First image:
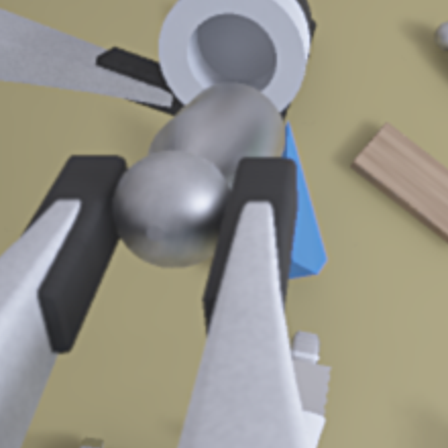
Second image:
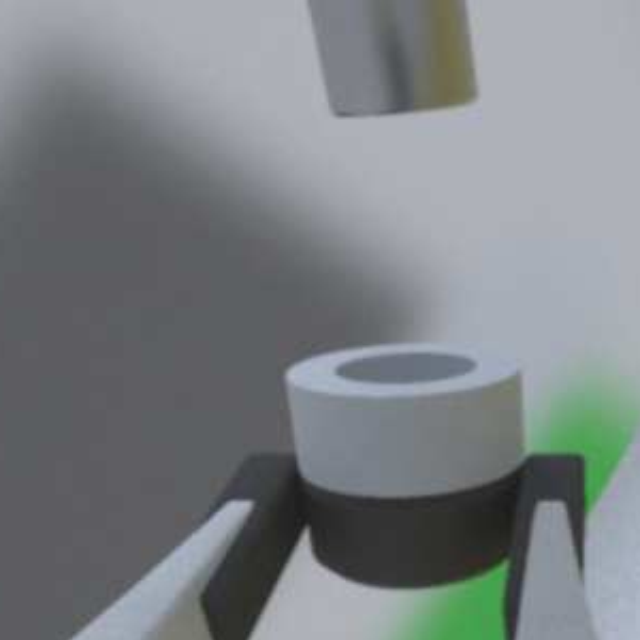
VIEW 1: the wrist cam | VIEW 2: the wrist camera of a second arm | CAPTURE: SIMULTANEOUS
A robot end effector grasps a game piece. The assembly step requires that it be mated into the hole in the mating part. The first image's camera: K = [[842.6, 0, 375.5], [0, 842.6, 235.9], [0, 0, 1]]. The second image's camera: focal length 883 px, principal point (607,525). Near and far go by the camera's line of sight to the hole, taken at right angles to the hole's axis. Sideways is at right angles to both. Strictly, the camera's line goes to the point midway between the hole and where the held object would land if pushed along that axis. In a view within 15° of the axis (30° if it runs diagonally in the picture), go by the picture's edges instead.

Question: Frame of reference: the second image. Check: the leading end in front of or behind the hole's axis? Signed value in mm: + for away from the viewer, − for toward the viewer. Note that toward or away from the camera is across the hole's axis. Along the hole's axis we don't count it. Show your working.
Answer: The second image: leading end at (406,108), hole at (406,367)
The first image: leading end at (235,132), hole at (232,57)
Let g be the gap along the axis, d the offset away from the second image's camera, and s the offset to the right in the second image
s ≈ 2.4 mm
In the second image it looks 28.8 mm out along the axis: 0.98 g + 0.22 d = 28.8
In the first image it looks 5.1 mm across the axis (right is positive): 0.92 d + 0.38 s = 5.1
Solving: g = 28.4 mm, d = 4.6 mm
So: 4.6
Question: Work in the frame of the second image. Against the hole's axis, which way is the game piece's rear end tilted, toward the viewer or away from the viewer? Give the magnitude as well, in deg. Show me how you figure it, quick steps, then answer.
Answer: Leading end at (406,108)
10 mm back along its center line: (388,6)
If it were straight, that would be at (398,7)
The difference has a component of 1.3 px toward the viewer
At about 1.34 px/mm, that's 1.3 / 1.34 = 1.0 mm
Its rear end leans asin(1.0 / 10) = 6° that way, so its leading end points away from the viewer
So: 6° toward
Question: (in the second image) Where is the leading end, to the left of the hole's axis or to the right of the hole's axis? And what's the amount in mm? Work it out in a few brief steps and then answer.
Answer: Leading end at (406,108), hole at (406,367)
Gap along the axis ≈ 28.5 mm
Pushed straight in, it lands at (426,358)
Its miss has a component of 20.0 px to the right
Scale that way ≈ 8.27 px/mm
Offset = 20.0 / 8.27 = 2.4 mm
So: 2.4 mm right
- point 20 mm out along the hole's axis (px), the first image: (215,96)
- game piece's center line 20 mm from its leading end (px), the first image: (201,175)
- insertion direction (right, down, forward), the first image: [0.00, -0.51, 0.86]
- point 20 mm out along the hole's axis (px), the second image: (391,190)
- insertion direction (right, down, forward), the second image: [0.00, 0.92, 0.39]
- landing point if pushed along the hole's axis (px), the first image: (255,71)
